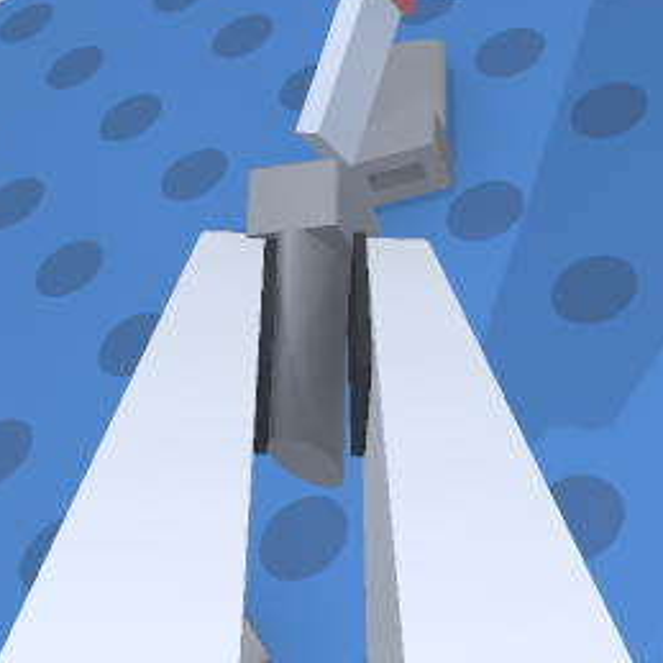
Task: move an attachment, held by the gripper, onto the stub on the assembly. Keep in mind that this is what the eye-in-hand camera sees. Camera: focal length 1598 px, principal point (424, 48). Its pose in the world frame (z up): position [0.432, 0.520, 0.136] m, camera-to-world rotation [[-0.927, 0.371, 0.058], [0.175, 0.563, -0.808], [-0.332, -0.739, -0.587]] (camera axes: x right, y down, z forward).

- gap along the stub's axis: 5.3 mm

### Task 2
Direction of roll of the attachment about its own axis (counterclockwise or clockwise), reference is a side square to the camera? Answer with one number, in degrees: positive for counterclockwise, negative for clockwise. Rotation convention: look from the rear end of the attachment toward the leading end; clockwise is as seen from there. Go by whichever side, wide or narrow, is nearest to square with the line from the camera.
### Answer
20
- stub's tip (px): (324, 149)

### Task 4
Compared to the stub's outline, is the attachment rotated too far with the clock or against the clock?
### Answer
with

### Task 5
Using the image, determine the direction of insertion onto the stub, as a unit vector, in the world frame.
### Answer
[-0.55, -0.77, 0.32]

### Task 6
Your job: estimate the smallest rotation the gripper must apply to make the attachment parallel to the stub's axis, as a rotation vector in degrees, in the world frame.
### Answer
[-3, -5, -17]
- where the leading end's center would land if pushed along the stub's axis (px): (330, 152)
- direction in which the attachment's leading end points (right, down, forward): [-0.01, -0.84, 0.54]

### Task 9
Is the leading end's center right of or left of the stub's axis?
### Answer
right

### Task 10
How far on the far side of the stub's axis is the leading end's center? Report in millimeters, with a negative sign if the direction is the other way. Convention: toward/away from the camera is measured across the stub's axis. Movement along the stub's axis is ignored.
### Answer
0.4

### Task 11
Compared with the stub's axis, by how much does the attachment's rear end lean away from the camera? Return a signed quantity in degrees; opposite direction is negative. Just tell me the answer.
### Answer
-10

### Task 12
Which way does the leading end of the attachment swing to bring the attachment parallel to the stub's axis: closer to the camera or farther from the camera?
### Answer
closer
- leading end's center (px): (316, 194)

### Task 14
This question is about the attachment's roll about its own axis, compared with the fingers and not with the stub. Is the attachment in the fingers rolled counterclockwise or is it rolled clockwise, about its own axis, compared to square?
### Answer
counterclockwise

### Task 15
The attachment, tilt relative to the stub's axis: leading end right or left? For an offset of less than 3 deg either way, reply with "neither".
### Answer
left
